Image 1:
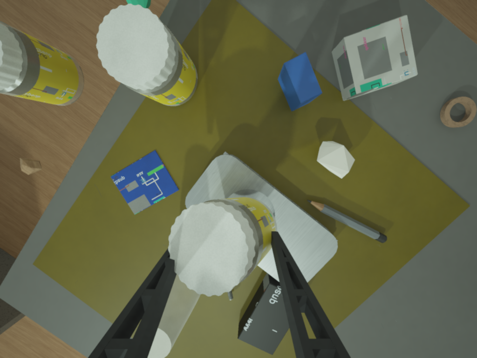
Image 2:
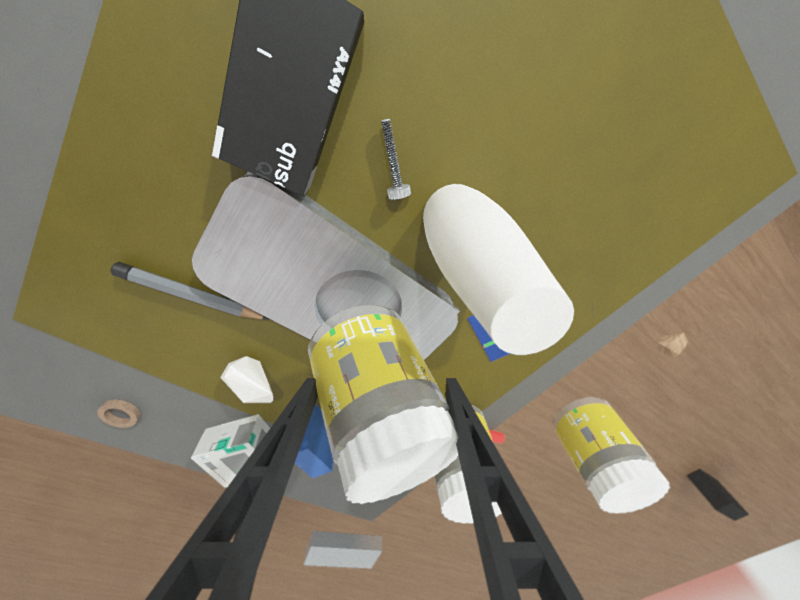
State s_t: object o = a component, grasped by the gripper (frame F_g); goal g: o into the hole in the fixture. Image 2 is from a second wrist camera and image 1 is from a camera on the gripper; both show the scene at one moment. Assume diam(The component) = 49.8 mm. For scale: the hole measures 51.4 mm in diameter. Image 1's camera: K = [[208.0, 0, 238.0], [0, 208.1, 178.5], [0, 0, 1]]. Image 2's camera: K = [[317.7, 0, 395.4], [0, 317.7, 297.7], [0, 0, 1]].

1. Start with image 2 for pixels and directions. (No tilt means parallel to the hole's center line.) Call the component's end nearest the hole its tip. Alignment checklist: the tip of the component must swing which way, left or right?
right

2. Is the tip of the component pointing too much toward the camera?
Yes
